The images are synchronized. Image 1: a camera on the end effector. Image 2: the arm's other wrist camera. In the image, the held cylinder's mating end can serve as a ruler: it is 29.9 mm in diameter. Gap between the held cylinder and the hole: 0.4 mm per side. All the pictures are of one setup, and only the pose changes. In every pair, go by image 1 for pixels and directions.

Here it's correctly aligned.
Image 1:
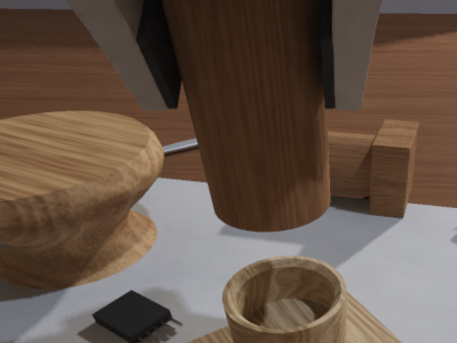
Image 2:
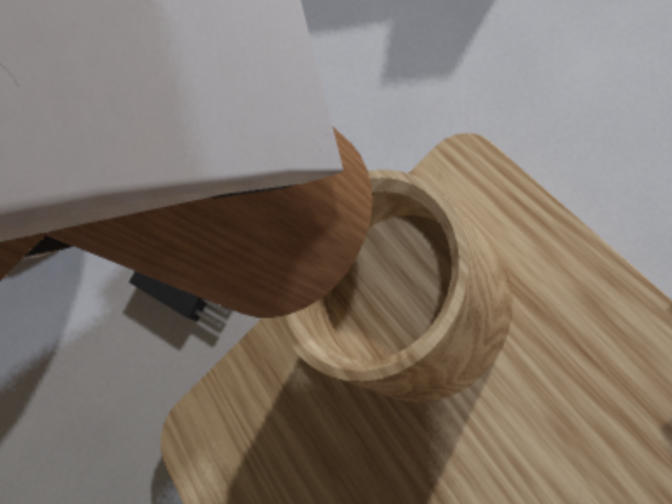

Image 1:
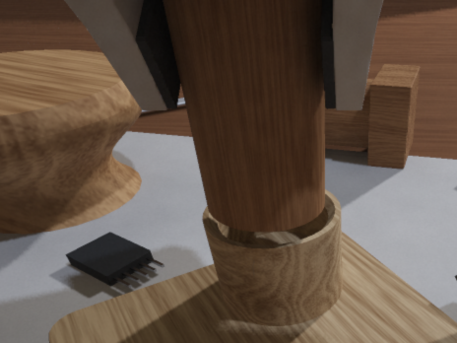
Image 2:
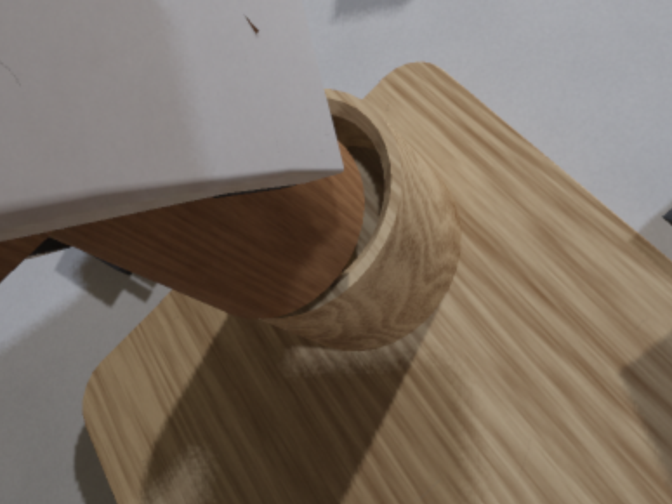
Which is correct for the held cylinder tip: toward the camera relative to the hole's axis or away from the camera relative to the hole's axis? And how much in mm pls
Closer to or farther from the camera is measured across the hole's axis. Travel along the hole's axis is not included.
5.4 mm toward
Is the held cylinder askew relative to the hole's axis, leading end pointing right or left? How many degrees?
2° left
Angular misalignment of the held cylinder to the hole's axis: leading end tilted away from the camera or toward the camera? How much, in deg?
1° away
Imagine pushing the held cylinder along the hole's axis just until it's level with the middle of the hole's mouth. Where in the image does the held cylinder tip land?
[269, 220]
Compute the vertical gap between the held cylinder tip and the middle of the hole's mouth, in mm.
5.5
